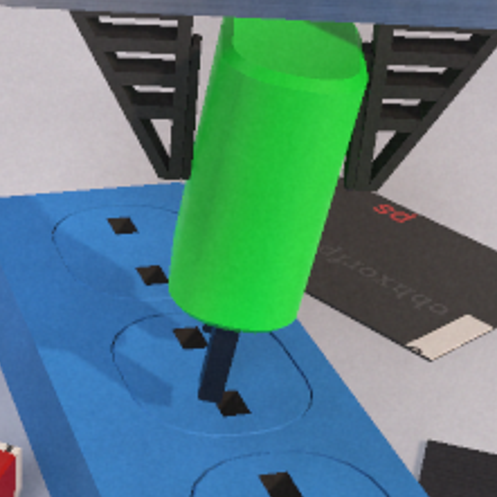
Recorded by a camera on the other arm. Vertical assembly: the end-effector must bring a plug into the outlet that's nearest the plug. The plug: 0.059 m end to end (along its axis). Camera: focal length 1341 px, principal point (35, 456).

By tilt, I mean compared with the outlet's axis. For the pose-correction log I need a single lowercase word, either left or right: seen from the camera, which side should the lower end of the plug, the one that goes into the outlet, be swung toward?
right
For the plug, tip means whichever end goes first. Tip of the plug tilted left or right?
Left
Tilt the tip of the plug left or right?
Right
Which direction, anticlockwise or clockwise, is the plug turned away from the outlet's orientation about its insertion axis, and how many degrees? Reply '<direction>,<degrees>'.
clockwise,21
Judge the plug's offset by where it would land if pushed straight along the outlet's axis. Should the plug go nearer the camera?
No
